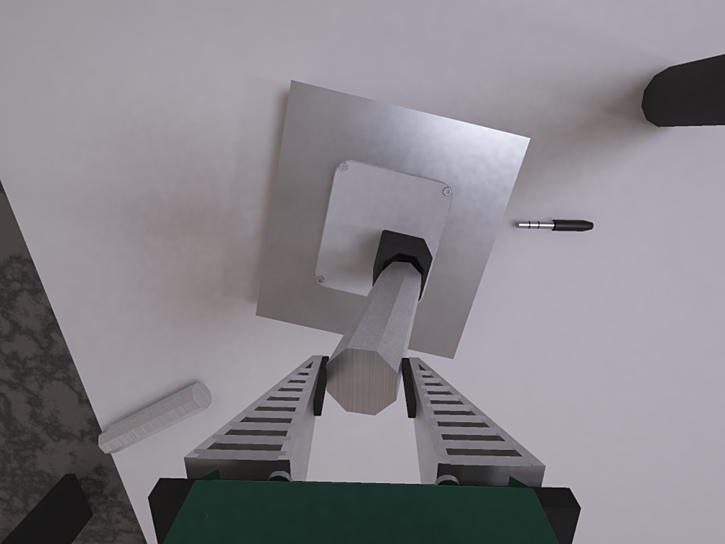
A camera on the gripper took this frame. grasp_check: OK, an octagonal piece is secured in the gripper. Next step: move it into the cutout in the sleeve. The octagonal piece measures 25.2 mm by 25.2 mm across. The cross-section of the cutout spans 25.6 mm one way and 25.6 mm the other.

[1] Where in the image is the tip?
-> [400, 281]
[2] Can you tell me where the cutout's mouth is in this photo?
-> [402, 274]
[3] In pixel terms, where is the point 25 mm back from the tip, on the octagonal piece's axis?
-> [395, 294]
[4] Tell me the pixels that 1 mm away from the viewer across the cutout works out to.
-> 1.5
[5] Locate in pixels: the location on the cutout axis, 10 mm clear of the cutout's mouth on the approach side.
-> [403, 279]
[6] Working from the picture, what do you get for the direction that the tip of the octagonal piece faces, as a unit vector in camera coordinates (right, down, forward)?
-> [0.21, -0.27, 0.94]
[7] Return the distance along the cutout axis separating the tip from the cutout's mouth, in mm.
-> 3.8 mm
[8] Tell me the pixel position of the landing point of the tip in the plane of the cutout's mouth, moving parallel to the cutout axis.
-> [400, 279]
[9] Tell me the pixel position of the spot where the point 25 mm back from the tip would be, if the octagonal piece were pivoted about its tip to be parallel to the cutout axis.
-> [403, 296]
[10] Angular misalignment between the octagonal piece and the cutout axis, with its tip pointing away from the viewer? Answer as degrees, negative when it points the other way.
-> 4.6
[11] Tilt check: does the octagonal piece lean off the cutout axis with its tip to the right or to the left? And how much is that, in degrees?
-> Right, 9.1°
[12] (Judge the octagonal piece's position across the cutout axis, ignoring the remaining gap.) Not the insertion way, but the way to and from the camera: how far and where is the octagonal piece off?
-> 3.4 mm too far from the camera
